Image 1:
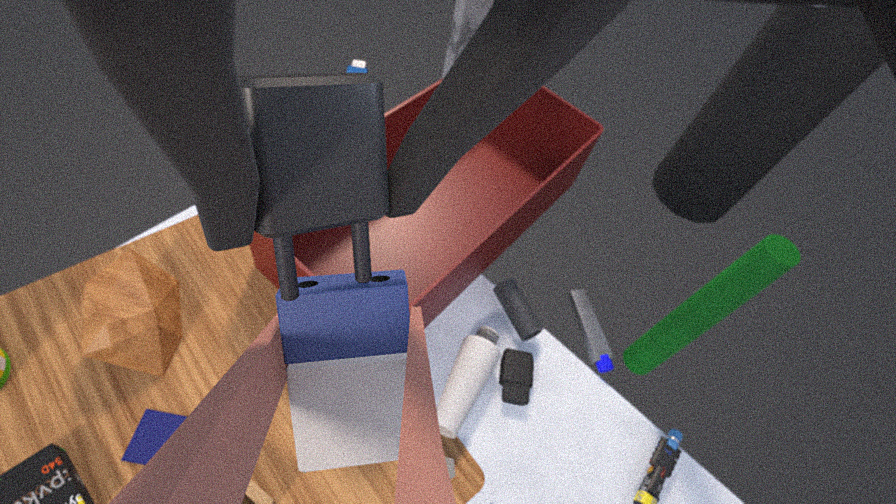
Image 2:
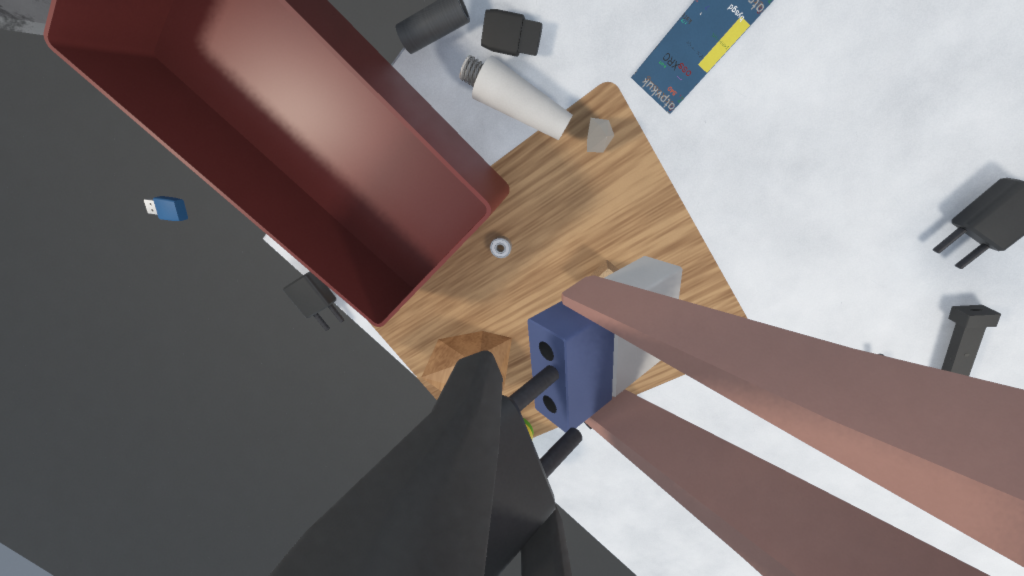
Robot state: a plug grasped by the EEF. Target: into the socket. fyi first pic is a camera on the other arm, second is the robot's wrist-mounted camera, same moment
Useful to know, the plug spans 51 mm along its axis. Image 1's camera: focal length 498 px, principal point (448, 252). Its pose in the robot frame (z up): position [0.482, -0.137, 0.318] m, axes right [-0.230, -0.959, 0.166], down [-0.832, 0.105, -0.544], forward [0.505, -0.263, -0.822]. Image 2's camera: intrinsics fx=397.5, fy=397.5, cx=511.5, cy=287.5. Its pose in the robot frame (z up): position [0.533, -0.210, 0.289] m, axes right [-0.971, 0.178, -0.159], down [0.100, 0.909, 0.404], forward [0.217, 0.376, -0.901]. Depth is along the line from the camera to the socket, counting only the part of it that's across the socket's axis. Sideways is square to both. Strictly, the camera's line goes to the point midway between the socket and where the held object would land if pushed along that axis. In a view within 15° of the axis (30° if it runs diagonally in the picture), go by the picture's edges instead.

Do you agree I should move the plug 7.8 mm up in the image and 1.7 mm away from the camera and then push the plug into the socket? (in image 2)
No. Tilt the plug's rear end 5° up in the image and 5° away from the camera, pivoting on its tip. Twist it 22° clockwise, as seen from its rear end. Then make that move, and guide it straight in.

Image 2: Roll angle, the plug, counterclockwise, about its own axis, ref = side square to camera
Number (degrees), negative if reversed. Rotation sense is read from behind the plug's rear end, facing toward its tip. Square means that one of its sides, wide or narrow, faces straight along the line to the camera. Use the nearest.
-36

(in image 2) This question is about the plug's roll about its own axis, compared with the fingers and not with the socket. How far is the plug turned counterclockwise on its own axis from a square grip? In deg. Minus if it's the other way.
0

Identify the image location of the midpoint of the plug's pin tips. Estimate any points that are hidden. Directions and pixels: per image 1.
(328, 288)

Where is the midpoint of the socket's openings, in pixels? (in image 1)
(343, 281)

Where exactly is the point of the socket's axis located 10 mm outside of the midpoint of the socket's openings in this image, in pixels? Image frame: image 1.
(340, 245)

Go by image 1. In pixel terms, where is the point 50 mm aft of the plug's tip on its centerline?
(306, 80)

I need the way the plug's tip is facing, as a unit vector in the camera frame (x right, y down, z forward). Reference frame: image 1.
[0.00, 0.92, 0.38]

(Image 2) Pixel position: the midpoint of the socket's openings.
(547, 378)

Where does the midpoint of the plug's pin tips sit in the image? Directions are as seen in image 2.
(565, 402)

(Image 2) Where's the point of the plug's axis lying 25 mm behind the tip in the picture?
(498, 465)

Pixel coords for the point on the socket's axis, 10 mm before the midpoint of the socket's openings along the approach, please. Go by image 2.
(520, 397)

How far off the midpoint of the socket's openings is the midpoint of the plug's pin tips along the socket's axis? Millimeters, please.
0.7 mm

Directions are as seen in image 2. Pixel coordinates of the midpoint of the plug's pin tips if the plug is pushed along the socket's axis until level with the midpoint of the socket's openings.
(567, 401)

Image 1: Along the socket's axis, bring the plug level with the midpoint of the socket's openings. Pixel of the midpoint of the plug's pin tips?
(328, 291)

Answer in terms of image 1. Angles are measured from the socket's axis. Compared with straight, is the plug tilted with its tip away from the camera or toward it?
It's tilted with its tip away from the camera.

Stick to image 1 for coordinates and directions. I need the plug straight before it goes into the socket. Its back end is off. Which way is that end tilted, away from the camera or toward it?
Toward the camera.

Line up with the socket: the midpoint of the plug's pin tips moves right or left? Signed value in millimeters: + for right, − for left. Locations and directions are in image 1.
4.1

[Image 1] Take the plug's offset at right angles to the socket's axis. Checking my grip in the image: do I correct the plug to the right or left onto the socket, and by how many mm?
Right, 4.1 mm
